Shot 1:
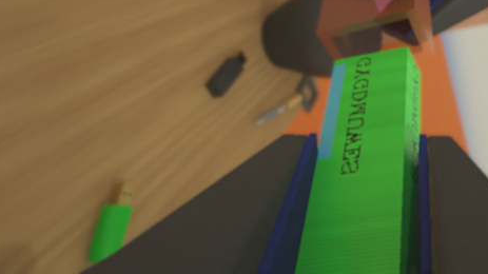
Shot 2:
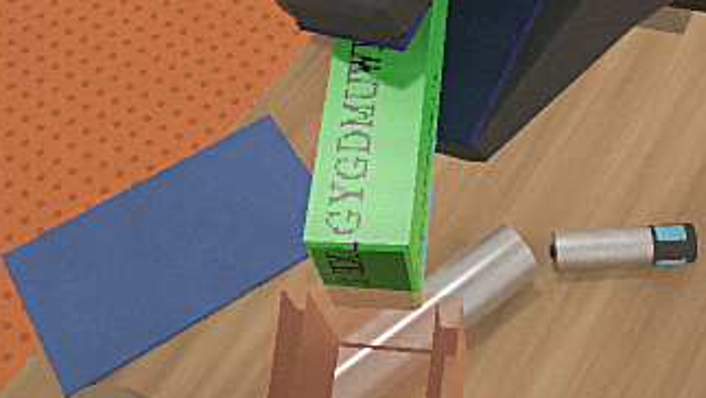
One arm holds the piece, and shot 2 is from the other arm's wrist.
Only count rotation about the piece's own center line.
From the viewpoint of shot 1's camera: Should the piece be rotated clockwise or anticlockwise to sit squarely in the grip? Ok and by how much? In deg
18.7 deg clockwise
